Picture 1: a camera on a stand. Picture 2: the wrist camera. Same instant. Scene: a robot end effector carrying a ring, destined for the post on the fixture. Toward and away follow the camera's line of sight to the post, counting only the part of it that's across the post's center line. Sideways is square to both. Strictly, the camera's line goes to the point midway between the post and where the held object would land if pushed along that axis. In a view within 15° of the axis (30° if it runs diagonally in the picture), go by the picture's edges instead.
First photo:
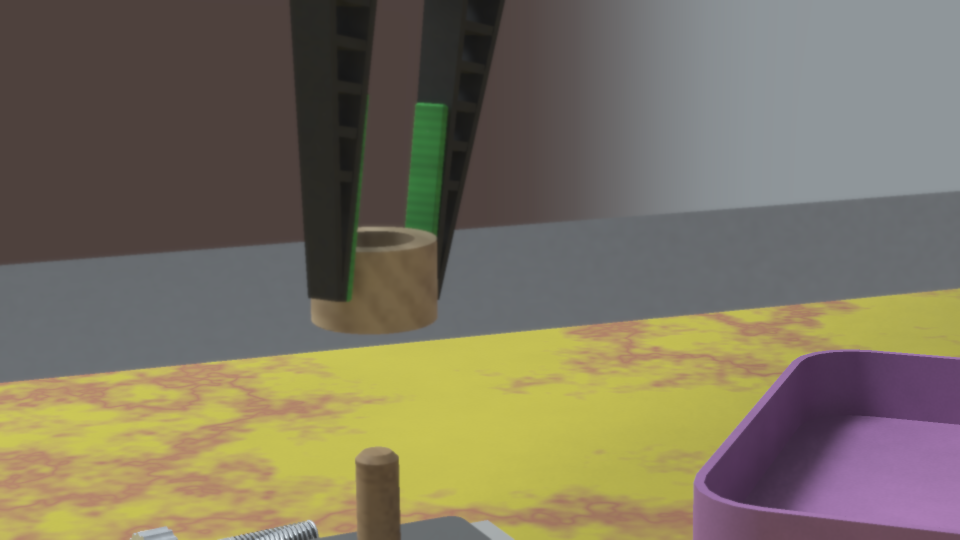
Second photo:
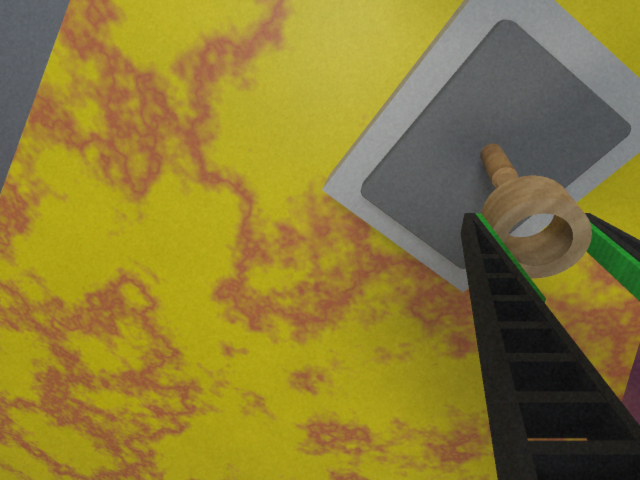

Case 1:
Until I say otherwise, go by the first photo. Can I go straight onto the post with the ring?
Yes. It's lined up and straight, so guide it straight on.
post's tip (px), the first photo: (376,451)
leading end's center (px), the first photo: (374,319)
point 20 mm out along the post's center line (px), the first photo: (374,351)
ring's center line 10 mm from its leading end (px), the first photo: (373,268)
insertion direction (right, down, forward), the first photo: [0.01, 0.98, 0.21]
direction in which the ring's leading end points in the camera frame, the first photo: [0.01, 0.98, 0.22]
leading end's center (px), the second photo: (524,213)
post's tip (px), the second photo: (505,180)
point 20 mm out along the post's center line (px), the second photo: (518,204)
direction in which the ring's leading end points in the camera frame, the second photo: [0.19, -0.50, 0.84]
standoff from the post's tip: 26.4 mm
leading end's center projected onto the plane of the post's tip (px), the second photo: (506,180)
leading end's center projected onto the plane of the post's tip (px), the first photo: (378,450)
